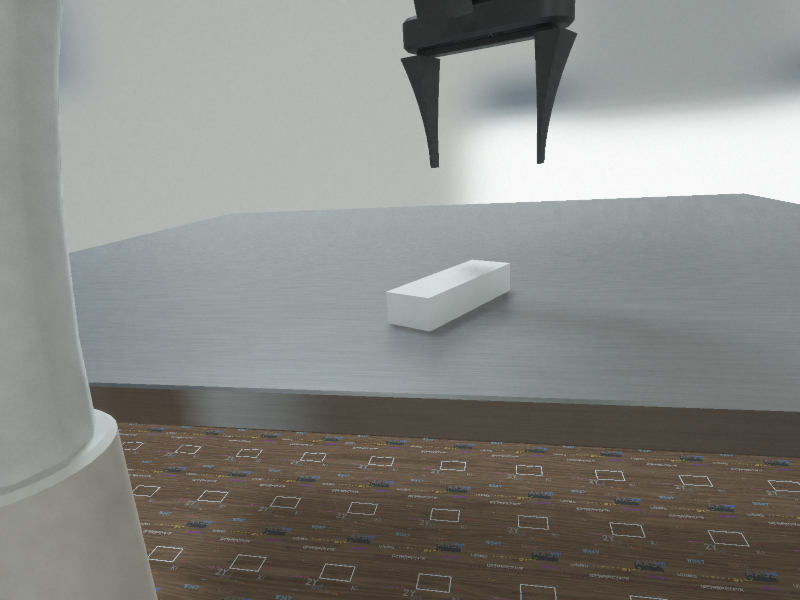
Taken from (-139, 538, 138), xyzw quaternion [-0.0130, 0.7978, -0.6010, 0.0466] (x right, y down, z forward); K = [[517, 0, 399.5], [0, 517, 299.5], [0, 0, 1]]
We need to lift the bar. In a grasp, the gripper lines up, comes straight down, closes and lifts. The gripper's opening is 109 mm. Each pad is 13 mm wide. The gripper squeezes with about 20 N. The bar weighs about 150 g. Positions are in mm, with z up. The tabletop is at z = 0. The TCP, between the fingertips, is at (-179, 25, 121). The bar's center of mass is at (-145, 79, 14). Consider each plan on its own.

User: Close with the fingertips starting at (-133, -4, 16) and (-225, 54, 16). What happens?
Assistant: It's held firmly, and lifts cleanly.

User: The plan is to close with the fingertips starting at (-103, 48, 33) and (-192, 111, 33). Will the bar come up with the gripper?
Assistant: No.

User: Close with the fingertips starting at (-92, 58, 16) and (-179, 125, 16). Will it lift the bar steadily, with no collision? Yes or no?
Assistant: Yes

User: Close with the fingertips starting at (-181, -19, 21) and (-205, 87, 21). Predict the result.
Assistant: It slips out as the fingers close.

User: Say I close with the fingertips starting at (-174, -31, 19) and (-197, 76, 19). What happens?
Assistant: It slips out as the fingers close.

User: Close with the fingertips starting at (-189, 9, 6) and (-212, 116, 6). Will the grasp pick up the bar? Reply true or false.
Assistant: false

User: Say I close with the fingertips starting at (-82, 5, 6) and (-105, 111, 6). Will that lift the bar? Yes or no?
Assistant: No

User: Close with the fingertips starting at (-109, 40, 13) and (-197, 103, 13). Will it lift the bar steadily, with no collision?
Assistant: Yes

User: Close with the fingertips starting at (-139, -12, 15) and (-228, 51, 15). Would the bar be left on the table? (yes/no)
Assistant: no

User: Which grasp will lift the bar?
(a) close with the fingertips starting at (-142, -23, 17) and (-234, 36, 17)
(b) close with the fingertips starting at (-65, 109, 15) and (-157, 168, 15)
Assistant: (b)

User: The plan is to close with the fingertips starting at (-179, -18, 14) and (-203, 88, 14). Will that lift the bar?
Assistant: No.

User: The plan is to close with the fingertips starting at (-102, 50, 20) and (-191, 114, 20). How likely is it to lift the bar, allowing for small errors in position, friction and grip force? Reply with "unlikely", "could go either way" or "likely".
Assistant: likely

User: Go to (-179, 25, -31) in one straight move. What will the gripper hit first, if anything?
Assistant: The table
